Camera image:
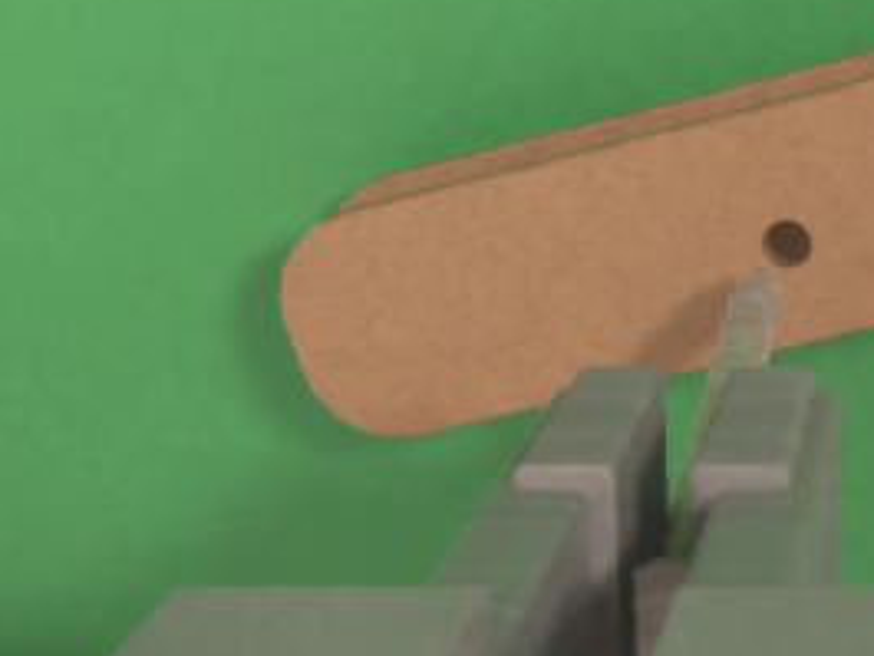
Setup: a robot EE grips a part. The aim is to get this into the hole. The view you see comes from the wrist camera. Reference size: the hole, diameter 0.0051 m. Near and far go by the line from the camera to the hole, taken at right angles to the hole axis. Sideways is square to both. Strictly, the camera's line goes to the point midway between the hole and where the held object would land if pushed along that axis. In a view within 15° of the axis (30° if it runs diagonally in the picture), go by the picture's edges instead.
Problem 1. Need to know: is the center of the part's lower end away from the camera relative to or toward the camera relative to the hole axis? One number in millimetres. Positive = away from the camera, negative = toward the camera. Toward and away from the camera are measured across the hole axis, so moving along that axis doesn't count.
1.4
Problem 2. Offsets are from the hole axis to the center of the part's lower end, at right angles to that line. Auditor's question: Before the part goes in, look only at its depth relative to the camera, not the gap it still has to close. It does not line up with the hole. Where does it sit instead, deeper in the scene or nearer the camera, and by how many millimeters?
Deeper in the scene, 1.4 mm
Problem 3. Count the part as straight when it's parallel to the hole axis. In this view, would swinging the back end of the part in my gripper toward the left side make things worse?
No
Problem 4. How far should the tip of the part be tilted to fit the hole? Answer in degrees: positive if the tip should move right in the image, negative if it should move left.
+5°
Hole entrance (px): x=786, y=244
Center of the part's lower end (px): x=762, y=270
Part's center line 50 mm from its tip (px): x=708, y=485
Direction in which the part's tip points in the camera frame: [0.00, -0.30, 0.95]
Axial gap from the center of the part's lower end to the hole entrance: 6.3 mm
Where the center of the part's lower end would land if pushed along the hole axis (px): x=772, y=251
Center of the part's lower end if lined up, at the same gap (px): x=777, y=263
